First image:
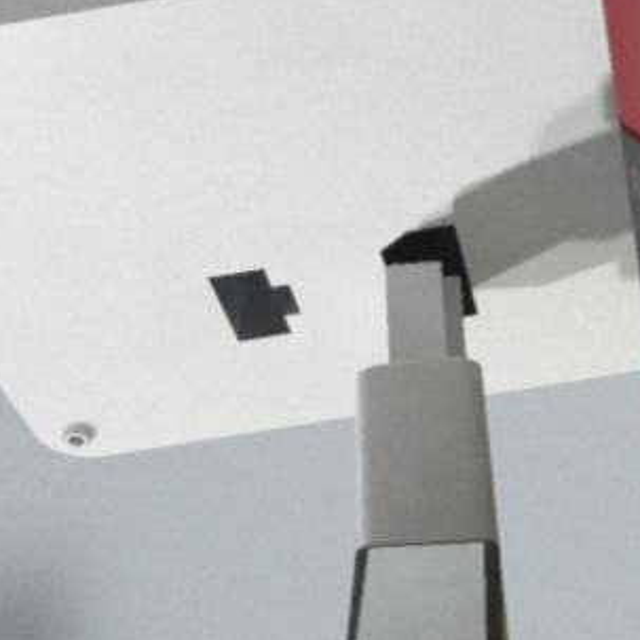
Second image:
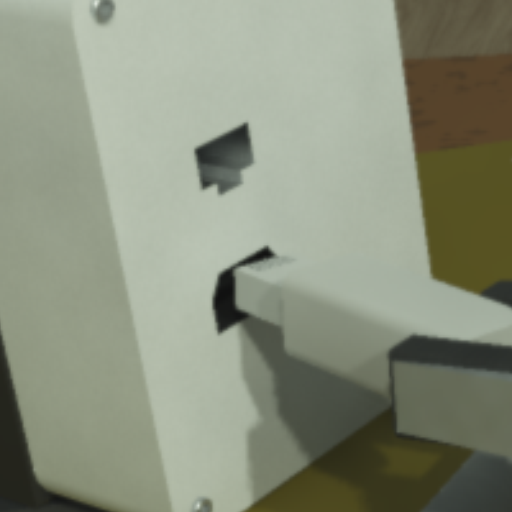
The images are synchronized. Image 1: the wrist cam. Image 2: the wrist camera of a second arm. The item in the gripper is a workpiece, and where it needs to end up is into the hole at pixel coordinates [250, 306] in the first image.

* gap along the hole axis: 2.9 mm
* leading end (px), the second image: [263, 279]
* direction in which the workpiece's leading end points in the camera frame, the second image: [-0.72, -0.23, 0.66]
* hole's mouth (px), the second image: [224, 156]

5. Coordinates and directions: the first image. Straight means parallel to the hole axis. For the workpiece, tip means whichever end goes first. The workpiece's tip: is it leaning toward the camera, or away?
toward
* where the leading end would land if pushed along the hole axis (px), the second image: [250, 276]
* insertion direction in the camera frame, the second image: [-0.82, -0.16, 0.55]
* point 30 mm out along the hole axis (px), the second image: [371, 183]
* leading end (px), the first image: [415, 290]

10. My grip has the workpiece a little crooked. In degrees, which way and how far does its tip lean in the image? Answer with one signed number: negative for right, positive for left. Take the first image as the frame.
3°

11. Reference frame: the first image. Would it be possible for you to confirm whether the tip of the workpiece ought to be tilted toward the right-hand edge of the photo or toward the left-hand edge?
It ought to be tilted toward the right-hand edge.
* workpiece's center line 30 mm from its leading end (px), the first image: [429, 516]
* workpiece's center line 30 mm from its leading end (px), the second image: [386, 327]

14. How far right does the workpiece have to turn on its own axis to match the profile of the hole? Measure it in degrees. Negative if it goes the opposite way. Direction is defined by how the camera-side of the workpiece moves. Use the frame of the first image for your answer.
-8

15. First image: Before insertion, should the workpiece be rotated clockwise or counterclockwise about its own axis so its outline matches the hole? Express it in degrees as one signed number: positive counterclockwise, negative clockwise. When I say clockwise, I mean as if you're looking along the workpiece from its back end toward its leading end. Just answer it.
8
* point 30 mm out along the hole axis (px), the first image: [224, 507]
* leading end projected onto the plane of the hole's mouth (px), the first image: [415, 274]
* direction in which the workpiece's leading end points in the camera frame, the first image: [-0.12, -0.79, 0.61]

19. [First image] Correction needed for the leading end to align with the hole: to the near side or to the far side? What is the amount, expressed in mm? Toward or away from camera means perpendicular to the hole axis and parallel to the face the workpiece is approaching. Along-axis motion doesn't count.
far side, 7.3 mm

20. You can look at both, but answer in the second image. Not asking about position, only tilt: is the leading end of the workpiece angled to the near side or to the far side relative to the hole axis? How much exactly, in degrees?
far side, 8°

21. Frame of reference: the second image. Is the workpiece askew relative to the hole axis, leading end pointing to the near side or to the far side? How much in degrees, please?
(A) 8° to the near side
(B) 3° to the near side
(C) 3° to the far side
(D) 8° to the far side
D
